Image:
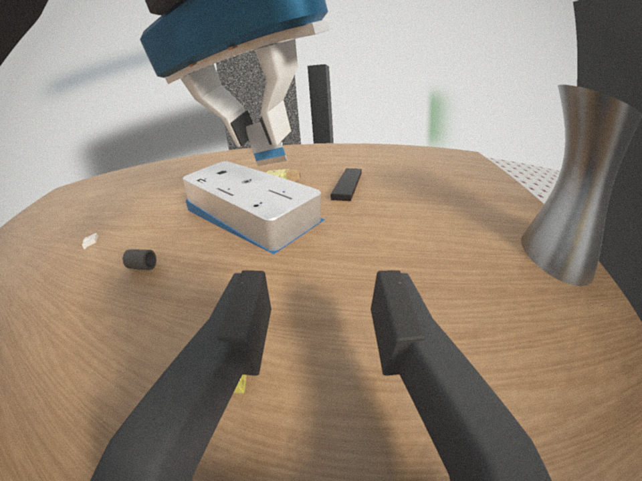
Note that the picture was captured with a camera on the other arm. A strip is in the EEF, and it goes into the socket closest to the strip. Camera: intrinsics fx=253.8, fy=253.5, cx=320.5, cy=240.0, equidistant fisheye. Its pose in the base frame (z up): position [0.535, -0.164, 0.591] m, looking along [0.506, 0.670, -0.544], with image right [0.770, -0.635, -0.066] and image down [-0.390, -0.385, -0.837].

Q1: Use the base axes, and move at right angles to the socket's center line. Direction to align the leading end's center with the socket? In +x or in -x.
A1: +x
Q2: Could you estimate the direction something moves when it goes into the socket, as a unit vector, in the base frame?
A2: [-0.02, 0.09, -1.00]
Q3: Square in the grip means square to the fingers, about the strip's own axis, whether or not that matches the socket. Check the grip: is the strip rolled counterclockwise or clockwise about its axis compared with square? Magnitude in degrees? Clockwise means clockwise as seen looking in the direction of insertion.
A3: 9 degrees counterclockwise
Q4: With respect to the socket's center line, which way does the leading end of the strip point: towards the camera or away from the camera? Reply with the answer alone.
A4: Towards
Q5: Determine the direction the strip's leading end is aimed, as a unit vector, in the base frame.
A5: [0.13, -0.11, -0.99]
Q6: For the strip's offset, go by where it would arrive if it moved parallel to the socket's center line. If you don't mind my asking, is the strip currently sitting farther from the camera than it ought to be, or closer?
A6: farther
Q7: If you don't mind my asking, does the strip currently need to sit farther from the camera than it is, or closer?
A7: closer
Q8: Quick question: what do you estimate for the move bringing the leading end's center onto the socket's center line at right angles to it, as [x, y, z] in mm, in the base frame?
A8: [1.2, -5.4, -0.5]
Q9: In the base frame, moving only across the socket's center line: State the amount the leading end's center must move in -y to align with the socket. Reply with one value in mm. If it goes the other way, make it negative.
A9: 5.4
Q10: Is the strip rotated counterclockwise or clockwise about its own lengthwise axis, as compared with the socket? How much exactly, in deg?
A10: 21 degrees counterclockwise
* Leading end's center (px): [272, 163]
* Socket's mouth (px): [279, 194]
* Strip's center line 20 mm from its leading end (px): [263, 136]
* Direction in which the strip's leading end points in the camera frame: [0.23, 0.82, 0.53]
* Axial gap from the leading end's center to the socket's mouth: 22.2 mm
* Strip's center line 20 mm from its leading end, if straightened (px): [270, 135]
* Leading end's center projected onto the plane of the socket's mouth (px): [274, 192]
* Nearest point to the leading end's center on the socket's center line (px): [277, 164]
